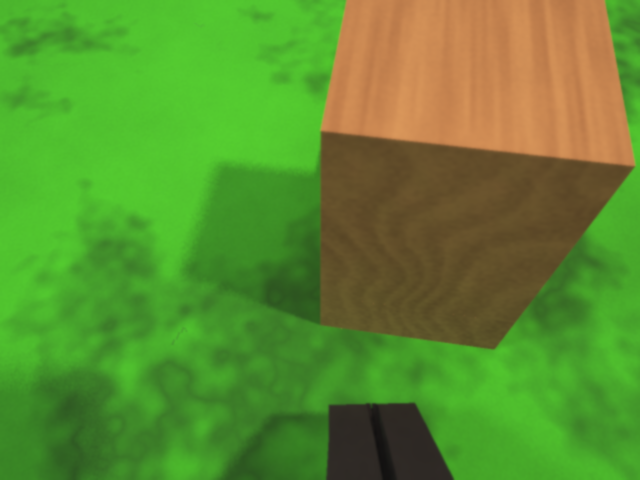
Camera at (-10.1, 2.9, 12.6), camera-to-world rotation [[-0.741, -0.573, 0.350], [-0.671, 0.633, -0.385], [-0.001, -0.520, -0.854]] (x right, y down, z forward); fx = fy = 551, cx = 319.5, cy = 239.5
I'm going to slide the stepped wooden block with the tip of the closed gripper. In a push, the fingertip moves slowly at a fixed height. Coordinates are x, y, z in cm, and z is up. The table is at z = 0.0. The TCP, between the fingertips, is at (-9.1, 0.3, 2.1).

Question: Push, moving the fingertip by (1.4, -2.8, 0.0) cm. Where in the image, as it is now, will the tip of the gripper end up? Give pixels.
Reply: (402, 271)

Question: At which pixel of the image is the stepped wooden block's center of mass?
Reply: (431, 157)

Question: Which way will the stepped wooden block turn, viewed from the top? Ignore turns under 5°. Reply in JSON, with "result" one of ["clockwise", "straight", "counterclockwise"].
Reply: {"result": "straight"}

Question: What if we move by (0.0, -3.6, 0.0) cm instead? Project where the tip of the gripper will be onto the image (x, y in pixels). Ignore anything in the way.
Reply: (479, 283)

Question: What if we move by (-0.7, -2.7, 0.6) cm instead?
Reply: (493, 323)
